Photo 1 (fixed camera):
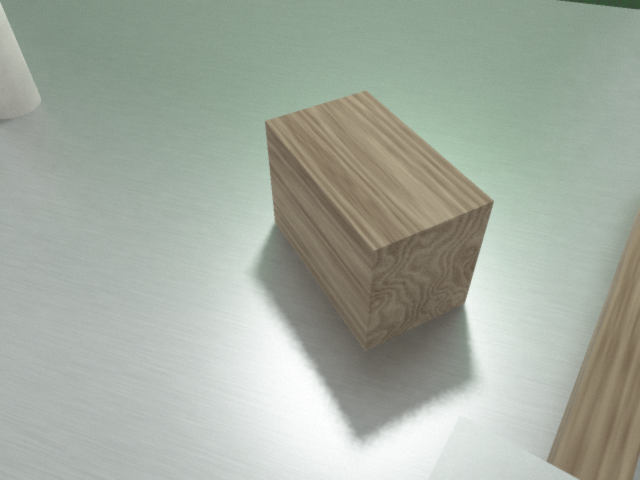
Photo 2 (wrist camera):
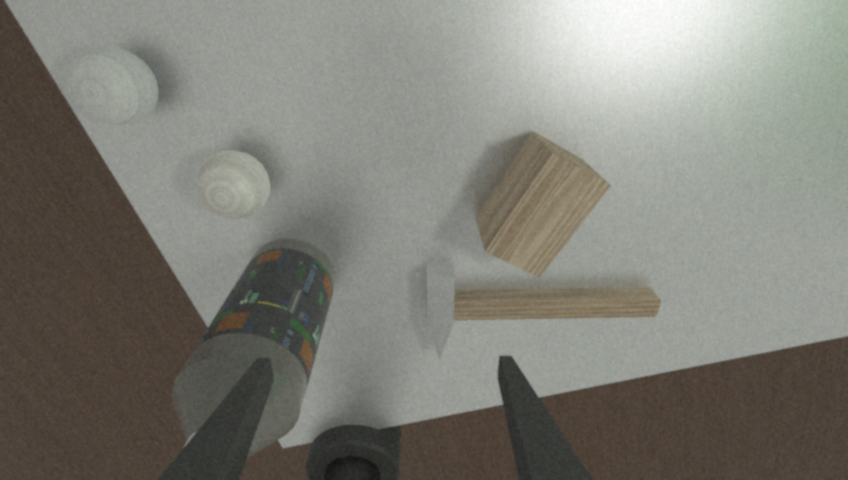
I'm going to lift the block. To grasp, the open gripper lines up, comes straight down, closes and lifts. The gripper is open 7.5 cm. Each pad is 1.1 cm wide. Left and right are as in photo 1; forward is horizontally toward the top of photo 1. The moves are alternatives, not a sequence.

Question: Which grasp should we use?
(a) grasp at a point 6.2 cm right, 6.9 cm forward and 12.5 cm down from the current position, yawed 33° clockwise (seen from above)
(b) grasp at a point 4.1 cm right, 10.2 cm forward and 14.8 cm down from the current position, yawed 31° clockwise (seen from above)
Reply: (b)

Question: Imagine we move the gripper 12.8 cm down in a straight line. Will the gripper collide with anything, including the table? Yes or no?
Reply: No

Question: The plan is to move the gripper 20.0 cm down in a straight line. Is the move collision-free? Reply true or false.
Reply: false

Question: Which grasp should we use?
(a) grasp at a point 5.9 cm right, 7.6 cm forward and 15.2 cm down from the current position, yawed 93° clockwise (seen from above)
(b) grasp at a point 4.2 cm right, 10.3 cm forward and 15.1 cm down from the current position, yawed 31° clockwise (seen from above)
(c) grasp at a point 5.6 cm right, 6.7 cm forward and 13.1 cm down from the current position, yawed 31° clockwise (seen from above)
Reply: (b)

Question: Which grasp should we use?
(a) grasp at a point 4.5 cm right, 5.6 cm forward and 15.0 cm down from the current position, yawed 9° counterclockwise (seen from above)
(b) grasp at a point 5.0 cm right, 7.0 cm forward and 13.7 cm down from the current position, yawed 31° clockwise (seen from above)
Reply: (b)

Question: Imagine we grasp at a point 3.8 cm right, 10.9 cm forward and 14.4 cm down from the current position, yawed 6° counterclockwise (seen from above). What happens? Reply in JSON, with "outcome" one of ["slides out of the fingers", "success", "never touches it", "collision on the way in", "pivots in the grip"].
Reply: {"outcome": "slides out of the fingers"}

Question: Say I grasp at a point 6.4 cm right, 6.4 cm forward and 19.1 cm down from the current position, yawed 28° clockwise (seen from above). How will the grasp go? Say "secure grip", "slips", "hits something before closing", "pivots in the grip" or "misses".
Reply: hits something before closing
